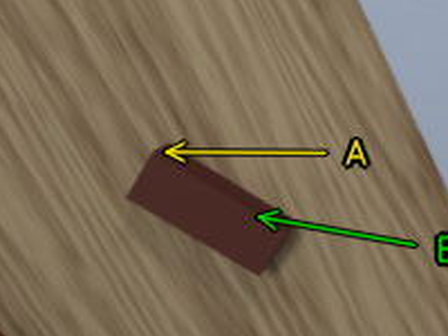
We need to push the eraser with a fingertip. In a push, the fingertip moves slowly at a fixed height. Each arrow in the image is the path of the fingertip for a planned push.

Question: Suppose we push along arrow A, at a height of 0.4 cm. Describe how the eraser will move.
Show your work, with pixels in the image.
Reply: The push goes from (325, 152) to (166, 152).
In the image, it goes mostly left.
The center of mass is at (213, 210).
The push's line passes above the center of mass.
Pushing left, above the center of mass, turns it counterclockwise.
Answer: It slides, and turns counterclockwise by about 15° (seen from above).
